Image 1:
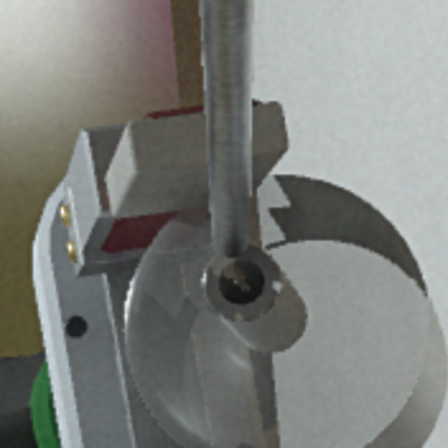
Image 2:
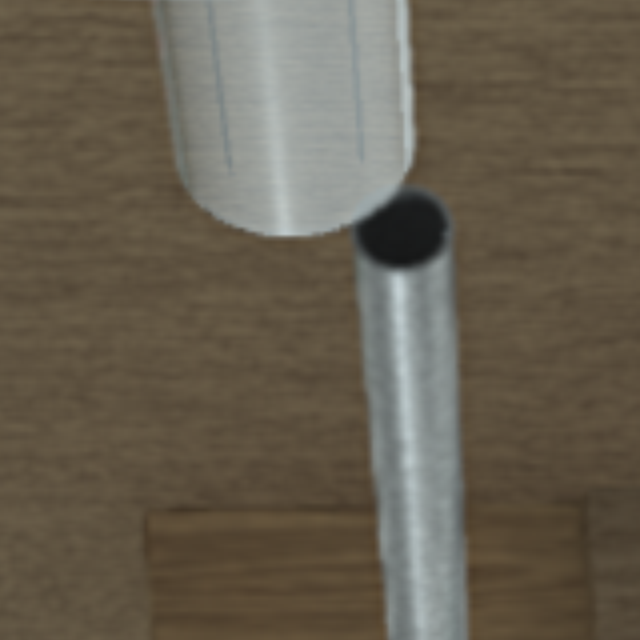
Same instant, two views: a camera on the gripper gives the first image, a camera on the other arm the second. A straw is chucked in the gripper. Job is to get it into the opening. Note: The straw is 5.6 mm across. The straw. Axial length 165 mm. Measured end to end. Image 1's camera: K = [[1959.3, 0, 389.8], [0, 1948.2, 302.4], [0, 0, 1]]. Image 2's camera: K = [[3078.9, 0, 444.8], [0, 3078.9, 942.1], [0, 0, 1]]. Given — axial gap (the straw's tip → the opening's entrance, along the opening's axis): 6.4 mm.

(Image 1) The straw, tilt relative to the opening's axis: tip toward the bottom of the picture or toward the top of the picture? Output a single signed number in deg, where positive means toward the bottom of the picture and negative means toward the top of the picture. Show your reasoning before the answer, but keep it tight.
Tip at [230, 240]
50 mm back along its center line: [229, 143]
If it were straight, that would be at [164, 155]
The difference has a component of 11.6 px toward the top of the picture
At about 7.53 px/mm, that's 11.6 / 7.53 = 1.5 mm
Its rear end leans asin(1.5 / 50) = 2° that way, so its tip points toward the bottom of the picture
Final answer: 2

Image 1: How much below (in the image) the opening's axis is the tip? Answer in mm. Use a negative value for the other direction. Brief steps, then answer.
Tip at [230, 240], opening at [241, 282]
Gap along the axis ≈ 6.4 mm
Pushed straight in, it lands at [237, 249]
Its miss has a component of 33.1 px toward the top of the picture
Scale that way ≈ 6.26 px/mm
Offset = 33.1 / 6.26 = 5.3 mm
Final answer: -5.3

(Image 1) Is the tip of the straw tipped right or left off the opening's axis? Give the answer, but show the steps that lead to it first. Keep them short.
Tip at [230, 240]
50 mm back along its center line: [229, 143]
If it were straight, that would be at [164, 155]
The difference has a component of 63.7 px right
At about 7.73 px/mm, that's 63.7 / 7.73 = 8.2 mm
Its rear end leans asin(8.2 / 50) = 9° that way, so its tip points left
Final answer: Left

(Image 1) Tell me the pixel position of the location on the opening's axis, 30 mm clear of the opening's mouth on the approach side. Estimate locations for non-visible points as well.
[206, 240]

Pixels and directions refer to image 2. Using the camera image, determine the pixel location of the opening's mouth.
[295, 151]

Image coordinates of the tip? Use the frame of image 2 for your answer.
[401, 228]

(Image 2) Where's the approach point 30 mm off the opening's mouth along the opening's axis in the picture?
[329, 501]

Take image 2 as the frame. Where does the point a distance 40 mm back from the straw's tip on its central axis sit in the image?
[423, 560]

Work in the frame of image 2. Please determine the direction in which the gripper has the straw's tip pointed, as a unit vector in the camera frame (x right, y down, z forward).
[-0.02, -0.33, -0.94]

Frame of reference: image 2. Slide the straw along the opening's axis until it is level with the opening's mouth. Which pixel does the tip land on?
[396, 143]
